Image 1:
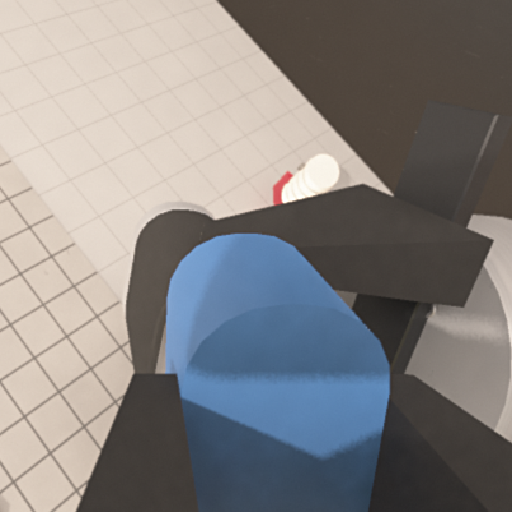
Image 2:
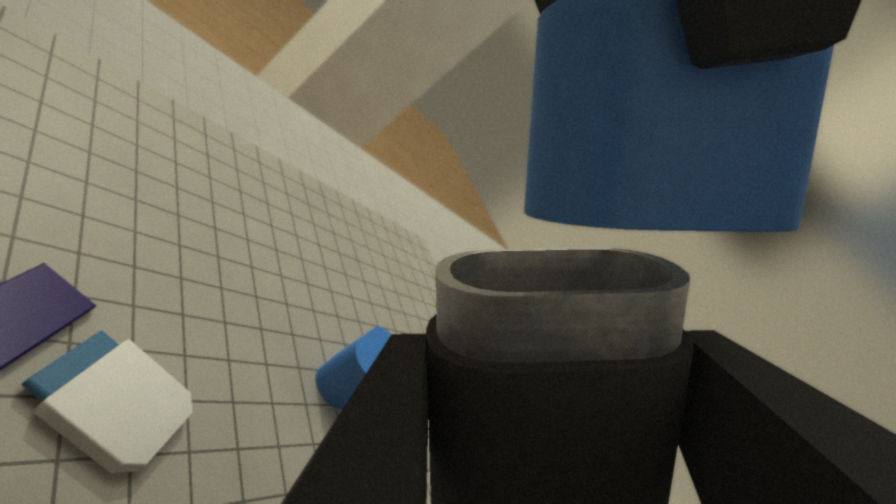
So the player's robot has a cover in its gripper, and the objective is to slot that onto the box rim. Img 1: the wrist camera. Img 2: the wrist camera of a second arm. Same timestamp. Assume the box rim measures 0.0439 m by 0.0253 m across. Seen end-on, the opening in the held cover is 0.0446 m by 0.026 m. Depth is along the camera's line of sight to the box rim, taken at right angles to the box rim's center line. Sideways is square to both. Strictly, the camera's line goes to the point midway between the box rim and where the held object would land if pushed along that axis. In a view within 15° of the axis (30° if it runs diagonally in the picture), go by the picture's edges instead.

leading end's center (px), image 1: (237, 348)
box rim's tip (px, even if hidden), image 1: (219, 398)
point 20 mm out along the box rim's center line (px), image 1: (243, 462)
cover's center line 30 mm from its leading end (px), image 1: (273, 443)
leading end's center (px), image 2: (653, 220)
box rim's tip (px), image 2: (557, 267)
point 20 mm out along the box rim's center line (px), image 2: (564, 154)
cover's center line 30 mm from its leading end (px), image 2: (676, 41)
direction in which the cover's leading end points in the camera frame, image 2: [-0.04, 0.98, 0.19]
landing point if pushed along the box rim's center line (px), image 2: (648, 262)
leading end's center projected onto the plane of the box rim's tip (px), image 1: (227, 328)
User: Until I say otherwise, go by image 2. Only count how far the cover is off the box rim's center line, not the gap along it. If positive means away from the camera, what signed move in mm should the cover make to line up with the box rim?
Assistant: -8 mm
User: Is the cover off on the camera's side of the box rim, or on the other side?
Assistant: the other side
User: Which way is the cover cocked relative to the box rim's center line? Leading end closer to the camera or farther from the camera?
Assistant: closer
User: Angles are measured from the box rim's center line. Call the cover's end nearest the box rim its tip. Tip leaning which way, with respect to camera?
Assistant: Toward the camera.
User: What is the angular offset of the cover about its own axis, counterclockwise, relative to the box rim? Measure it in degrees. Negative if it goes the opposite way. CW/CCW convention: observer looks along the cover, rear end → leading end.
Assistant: 8.7
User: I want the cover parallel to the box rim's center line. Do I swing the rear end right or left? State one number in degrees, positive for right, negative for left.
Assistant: -0.9
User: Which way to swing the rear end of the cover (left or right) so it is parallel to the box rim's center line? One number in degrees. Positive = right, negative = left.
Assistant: -0.9
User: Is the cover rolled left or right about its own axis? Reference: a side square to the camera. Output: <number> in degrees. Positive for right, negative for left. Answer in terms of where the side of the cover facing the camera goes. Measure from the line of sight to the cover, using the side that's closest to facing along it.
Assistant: 35.9
